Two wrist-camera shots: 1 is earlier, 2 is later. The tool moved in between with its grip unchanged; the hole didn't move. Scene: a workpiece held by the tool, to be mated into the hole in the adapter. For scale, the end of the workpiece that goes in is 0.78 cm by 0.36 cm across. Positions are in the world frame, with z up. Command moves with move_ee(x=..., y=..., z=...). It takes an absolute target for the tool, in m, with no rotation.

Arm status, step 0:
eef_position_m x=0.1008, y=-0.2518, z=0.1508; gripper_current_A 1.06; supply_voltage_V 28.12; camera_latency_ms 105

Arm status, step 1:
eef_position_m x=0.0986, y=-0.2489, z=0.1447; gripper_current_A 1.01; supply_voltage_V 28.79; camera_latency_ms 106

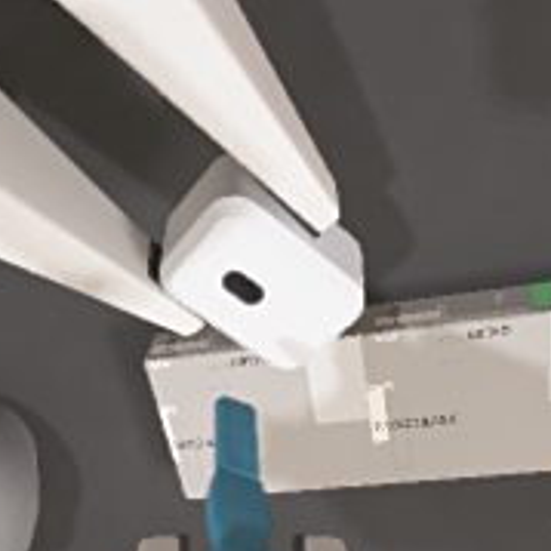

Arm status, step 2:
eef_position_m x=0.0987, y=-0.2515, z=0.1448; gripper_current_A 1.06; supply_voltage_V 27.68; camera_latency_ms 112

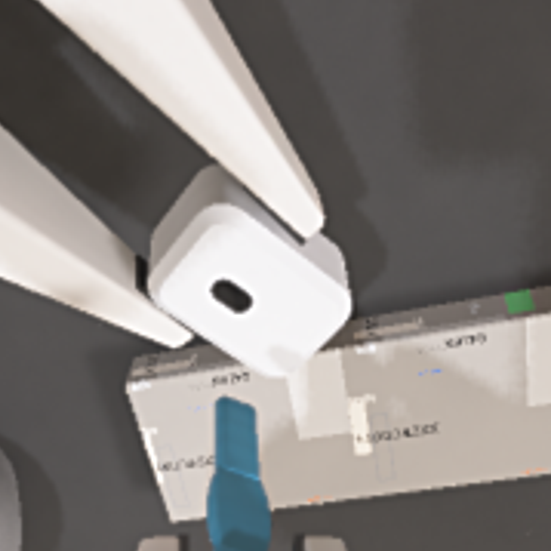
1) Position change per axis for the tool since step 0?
x=-0.0021, y=0.0003, z=-0.0060
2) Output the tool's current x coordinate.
0.0987
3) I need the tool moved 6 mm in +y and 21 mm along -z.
move_ee(x=0.0987, y=-0.2455, z=0.1238)
